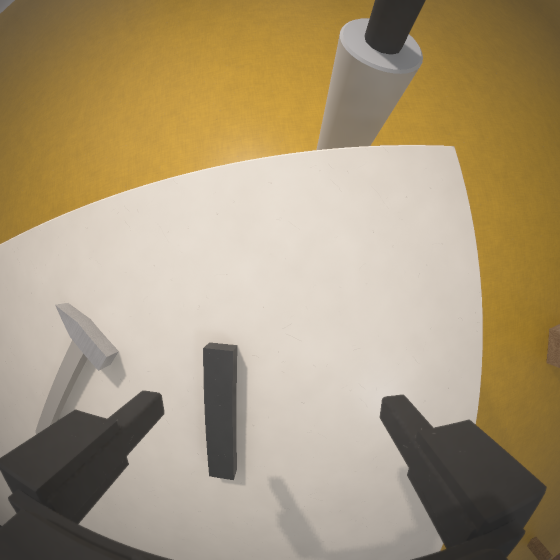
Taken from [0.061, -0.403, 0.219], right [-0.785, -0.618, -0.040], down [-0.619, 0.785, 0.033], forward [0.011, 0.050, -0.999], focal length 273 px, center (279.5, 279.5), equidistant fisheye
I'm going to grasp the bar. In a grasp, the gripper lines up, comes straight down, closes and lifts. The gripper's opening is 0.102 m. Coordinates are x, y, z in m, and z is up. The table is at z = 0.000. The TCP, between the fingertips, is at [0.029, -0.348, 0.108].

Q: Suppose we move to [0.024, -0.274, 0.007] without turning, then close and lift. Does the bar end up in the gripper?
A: Yes
